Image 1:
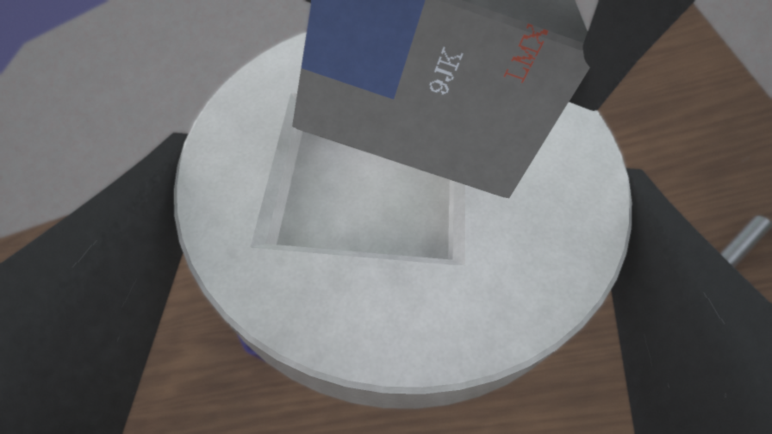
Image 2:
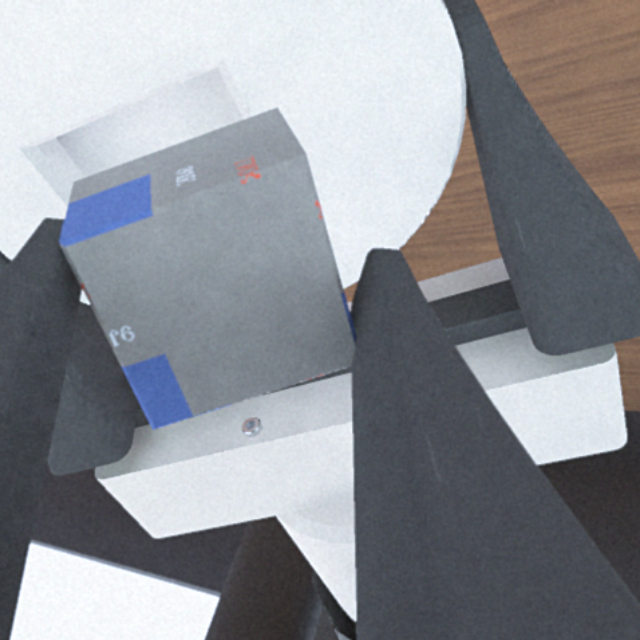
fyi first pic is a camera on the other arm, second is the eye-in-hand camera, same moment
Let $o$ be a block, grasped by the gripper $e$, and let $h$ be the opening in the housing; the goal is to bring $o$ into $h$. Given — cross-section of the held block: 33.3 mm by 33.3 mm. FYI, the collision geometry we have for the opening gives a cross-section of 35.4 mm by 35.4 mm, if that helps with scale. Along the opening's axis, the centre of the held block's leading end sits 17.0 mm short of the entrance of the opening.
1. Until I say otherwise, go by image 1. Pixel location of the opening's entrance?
(368, 169)
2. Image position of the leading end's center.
(415, 110)
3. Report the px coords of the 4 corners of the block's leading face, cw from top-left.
(348, 44), (501, 97), (503, 197), (297, 129)
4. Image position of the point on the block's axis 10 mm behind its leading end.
(434, 57)
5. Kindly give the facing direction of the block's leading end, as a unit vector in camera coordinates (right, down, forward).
[-0.26, 0.69, 0.68]
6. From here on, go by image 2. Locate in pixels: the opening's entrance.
(171, 190)
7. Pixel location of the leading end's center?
(208, 237)
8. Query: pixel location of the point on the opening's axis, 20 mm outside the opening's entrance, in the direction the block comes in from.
(166, 268)
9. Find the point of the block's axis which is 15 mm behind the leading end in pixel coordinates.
(216, 278)
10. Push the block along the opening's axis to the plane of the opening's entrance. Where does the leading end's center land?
(209, 171)
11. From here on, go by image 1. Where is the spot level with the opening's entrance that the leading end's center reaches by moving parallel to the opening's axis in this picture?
(409, 169)
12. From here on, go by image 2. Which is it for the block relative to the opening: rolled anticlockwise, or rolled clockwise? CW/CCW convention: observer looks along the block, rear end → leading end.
Clockwise
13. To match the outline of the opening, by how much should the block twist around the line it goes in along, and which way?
Anticlockwise, 7.5°.
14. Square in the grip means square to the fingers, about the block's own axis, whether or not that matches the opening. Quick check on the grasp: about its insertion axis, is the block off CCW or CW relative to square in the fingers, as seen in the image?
CCW
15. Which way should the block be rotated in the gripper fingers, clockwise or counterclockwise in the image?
Clockwise
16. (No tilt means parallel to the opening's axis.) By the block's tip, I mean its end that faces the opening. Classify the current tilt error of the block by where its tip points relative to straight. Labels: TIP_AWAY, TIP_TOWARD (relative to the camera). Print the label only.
TIP_AWAY
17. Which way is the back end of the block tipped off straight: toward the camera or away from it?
The back end is tipped toward the camera.
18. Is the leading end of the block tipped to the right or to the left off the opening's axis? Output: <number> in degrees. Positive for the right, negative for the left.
-3.9
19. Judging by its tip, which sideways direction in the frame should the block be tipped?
Right
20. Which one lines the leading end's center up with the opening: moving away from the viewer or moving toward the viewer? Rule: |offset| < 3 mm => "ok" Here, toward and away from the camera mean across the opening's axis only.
Away
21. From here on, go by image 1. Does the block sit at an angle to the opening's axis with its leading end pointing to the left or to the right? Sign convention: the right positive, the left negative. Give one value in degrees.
-13.6
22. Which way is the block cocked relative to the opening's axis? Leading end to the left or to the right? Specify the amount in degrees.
13.6° left
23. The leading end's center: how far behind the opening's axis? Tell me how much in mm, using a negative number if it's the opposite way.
0.4
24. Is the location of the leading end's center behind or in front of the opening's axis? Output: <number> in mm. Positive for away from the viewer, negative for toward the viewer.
0.4
